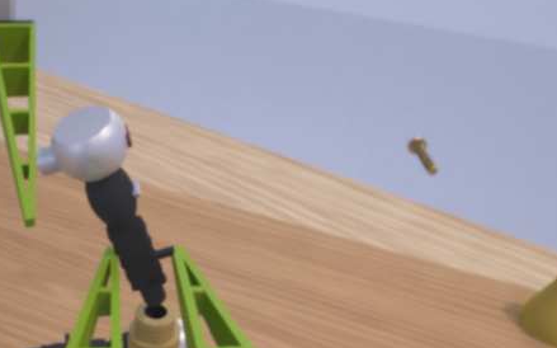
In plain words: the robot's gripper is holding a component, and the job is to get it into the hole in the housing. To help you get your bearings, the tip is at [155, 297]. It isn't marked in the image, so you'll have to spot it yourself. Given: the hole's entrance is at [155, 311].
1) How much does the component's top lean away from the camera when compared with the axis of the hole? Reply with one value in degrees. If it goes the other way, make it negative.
-13

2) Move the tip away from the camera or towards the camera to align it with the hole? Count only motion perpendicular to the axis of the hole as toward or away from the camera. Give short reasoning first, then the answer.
Tip at [155, 297], hole at [155, 311]
Gap along the axis ≈ 6.7 mm
Pushed straight in, it lands at [154, 314]
Its miss has a component of 2.9 px towards the camera
Scale that way ≈ 2.02 px/mm
Offset = 2.9 / 2.02 = 1.4 mm
Answer: Away

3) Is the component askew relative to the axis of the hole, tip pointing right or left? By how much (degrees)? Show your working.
Tip at [155, 297]
50 mm back along its center line: [104, 178]
If it were straight, that would be at [163, 151]
The difference has a component of 55.8 px left
At about 3.84 px/mm, that's 55.8 / 3.84 = 14.5 mm
Its top leans asin(14.5 / 50) = 17° that way, so its tip points right
Answer: 17 degrees right
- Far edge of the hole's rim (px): [156, 303]
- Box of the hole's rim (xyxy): [143, 303, 167, 319]
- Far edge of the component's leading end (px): [154, 288]
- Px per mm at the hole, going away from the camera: 2.0
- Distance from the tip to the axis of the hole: 1.5 mm
